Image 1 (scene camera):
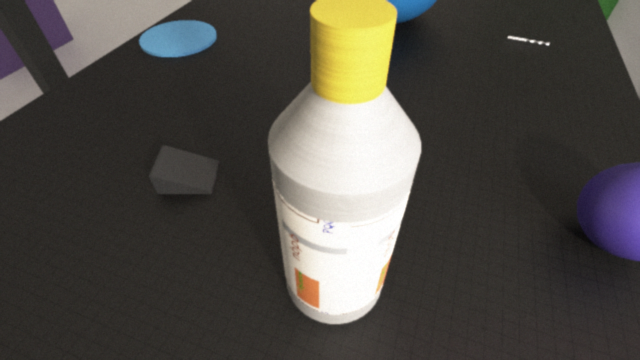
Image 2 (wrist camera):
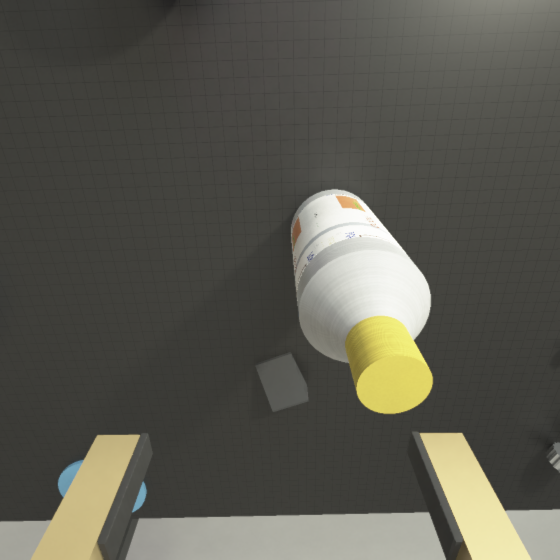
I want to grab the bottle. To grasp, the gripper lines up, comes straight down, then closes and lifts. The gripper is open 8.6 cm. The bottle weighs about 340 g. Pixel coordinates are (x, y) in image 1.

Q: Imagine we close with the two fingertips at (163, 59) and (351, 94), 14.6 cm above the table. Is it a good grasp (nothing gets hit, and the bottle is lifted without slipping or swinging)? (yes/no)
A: no
